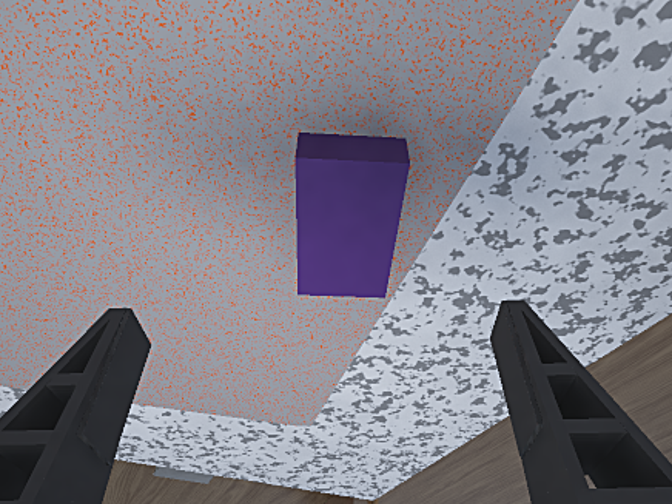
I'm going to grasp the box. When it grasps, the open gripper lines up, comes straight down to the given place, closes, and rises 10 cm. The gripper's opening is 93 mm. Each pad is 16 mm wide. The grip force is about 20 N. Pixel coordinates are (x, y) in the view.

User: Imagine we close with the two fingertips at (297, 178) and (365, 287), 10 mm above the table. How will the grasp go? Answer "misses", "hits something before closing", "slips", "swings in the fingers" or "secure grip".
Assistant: hits something before closing
